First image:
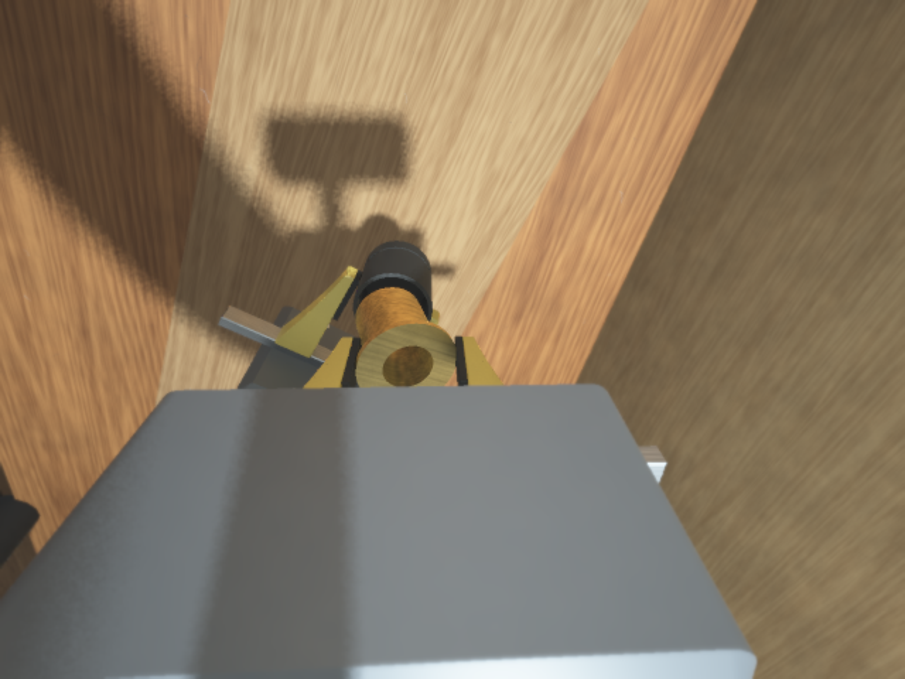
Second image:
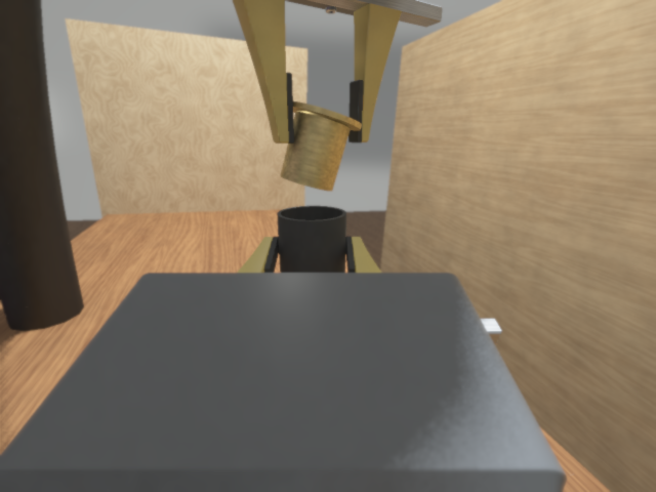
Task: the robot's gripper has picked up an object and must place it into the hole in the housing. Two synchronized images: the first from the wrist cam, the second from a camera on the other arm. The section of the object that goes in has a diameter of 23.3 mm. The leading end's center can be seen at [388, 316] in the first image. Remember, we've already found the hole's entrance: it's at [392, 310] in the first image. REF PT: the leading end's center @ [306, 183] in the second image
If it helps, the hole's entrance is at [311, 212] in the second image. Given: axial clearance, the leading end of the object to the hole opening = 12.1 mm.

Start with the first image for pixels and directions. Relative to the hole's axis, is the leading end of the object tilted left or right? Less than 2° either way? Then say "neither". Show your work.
Leading end at [388, 316]
20 mm back along its center line: [401, 349]
If it were straight, that would be at [384, 346]
The difference has a component of 17.8 px right
At about 3.18 px/mm, that's 17.8 / 3.18 = 5.6 mm
Its tail end leans asin(5.6 / 20) = 16° that way, so its leading end points left
=> Left
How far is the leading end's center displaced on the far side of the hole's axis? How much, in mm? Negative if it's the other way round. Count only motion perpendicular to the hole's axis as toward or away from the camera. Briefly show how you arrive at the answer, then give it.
The first image: leading end at [388, 316], hole at [392, 310]
The second image: leading end at [306, 183], hole at [311, 212]
Let g be the gap along the axis, d the offset away from the first image's camera, and s the offset to the right in the first image
s ≈ -1.1 mm
In the first image it looks 2.5 mm out along the axis: 0.46 g + 0.89 d + 0.01 s = 2.5
In the second image it looks 12.5 mm out along the axis: 0.98 g - 0.21 d + 0.06 s = 12.5
Solving: g = 12.1 mm, d = -3.4 mm
=> -3.4
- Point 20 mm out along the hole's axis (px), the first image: [389, 337]
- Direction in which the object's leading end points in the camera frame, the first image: [-0.31, -0.57, 0.76]
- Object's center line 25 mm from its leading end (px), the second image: [322, 124]
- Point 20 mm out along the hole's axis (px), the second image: [311, 165]
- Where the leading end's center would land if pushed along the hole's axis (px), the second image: [307, 211]
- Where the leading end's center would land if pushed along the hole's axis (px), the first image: [391, 301]
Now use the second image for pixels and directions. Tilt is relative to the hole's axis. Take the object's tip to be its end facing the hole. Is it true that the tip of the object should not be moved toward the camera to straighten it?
Yes
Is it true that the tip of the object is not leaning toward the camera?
No
